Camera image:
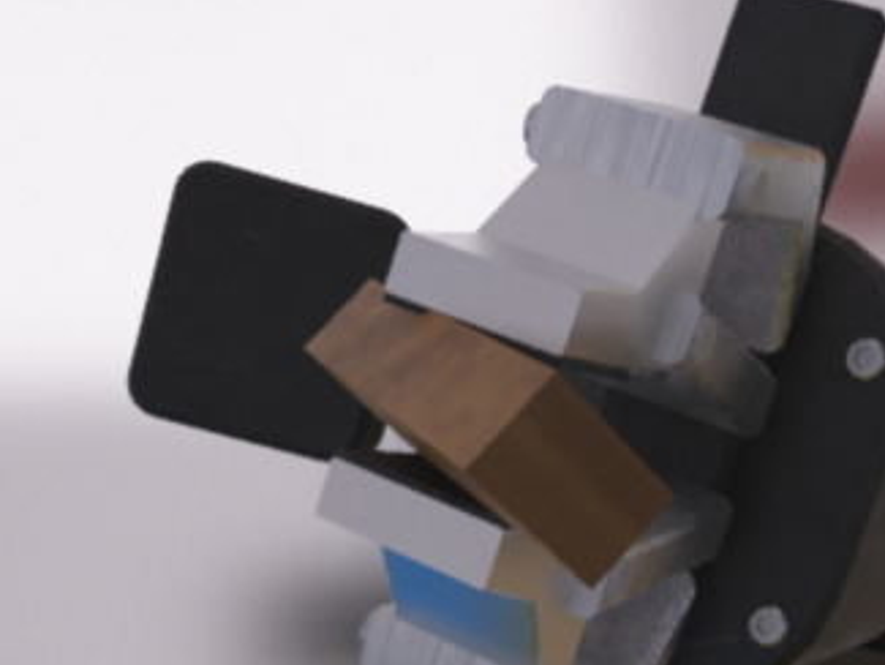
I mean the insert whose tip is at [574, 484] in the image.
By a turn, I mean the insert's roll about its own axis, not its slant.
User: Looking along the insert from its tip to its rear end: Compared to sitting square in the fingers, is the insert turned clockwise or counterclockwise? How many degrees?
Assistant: Clockwise, 27 degrees
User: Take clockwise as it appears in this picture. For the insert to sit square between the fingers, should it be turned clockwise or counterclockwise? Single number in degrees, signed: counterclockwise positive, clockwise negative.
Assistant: 27
